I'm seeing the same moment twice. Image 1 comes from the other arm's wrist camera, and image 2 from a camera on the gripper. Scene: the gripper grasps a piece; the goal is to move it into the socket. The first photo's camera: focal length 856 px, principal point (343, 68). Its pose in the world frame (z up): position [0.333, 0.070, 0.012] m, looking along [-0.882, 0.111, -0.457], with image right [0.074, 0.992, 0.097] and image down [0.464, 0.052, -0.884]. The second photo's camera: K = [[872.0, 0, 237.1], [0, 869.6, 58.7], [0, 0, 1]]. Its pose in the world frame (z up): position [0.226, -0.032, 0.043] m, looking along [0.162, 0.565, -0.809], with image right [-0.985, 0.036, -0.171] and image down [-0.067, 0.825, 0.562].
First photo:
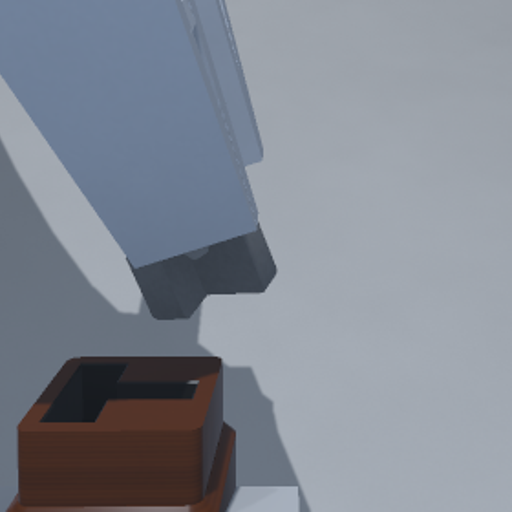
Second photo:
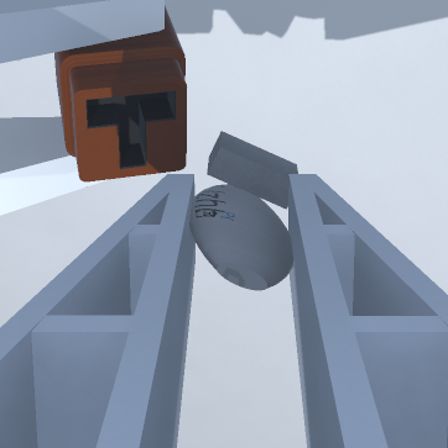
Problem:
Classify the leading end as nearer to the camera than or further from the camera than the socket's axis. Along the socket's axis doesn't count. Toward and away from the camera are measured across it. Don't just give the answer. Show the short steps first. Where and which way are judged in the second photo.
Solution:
The second photo: leading end at (241, 181), socket at (132, 132)
The first photo: leading end at (226, 285), socket at (128, 390)
Let g be the gap along the axis, d the offset away from the second photo's camera, and s the offset to the right in the second photo
s ≈ 14.6 mm
In the second photo it looks 12.9 mm out along the axis: 0.58 g + 0.81 d - 0.07 s = 12.9
In the first photo it looks 11.5 mm out along the axis: 0.92 g + 0.01 d + 0.4 s = 11.5
Solving: g = 6.0 mm, d = 12.9 mm
=> Further

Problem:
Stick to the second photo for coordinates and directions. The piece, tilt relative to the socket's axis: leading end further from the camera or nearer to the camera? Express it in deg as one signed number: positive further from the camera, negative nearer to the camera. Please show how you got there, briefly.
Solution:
Leading end at (241, 181)
30 mm back along its center line: (241, 257)
If it were straight, that would be at (294, 311)
The difference has a component of 54.9 px nearer to the camera
At about 5.04 px/mm, that's 54.9 / 5.04 = 10.9 mm
Its back end leans asin(10.9 / 30) = 21° that way, so its leading end points further from the camera
=> 21

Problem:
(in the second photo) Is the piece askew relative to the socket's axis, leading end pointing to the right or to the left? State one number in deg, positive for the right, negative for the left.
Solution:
9

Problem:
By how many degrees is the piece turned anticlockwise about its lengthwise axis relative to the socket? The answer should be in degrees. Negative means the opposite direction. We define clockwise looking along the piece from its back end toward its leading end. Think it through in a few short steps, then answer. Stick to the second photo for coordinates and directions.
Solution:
Across its leading end, its midline runs from (206, 166) to (276, 197)
Matched to the socket, that would run from (202, 181) to (280, 181)
So it's rolled about 25° clockwise
=> -25
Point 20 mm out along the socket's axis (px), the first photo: (126, 208)
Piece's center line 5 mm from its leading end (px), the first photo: (212, 252)
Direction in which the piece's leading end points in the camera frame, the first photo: [0.30, 0.90, 0.31]
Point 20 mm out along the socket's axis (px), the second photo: (152, 208)
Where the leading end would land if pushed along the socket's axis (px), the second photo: (233, 161)
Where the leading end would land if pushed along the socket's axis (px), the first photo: (226, 330)

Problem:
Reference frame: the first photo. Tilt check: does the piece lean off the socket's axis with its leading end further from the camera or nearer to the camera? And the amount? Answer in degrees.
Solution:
Further, 12°

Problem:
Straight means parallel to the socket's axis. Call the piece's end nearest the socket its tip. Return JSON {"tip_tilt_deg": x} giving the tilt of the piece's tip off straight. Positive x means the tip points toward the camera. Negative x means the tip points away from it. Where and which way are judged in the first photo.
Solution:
{"tip_tilt_deg": -12}

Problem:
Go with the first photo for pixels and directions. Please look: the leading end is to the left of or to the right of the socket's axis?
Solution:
Right

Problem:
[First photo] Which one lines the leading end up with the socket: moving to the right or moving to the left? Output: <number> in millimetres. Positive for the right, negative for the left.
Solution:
-11.4
